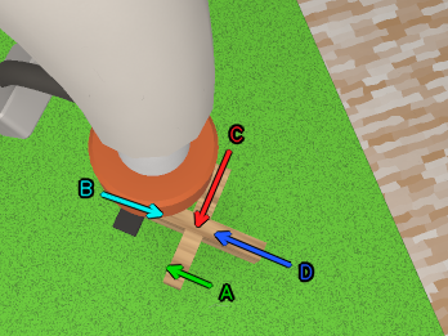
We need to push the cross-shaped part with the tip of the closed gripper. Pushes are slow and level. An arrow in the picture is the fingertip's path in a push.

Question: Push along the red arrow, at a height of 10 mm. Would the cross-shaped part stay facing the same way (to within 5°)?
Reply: Yes
